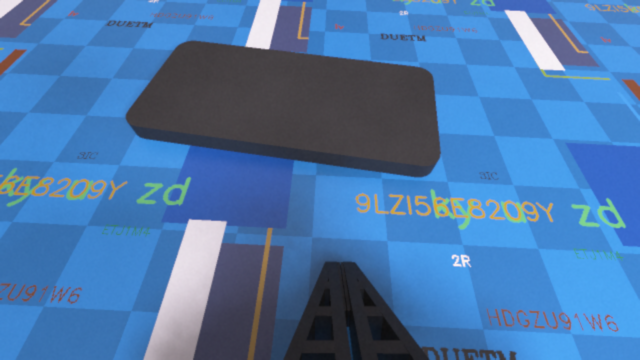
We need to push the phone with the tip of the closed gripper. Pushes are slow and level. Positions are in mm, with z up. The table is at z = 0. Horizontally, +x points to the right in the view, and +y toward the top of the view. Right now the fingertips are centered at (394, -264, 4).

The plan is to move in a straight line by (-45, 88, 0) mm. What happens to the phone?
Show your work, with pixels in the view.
The push goes from (339, 269) to (249, 103).
In the view, it goes mostly up.
The center of mass is at (291, 100).
The push's line passes left of the center of mass.
Pushing up, left of the center of mass, turns it clockwise.
Answer: It slides, and turns clockwise by about 20° (seen from above).
